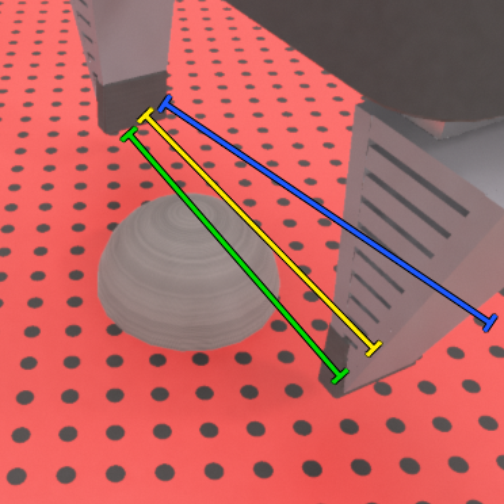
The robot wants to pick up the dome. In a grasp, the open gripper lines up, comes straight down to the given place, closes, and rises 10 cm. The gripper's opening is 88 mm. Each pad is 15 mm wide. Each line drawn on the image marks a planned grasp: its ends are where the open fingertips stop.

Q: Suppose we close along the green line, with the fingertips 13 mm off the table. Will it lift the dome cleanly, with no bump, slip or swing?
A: No
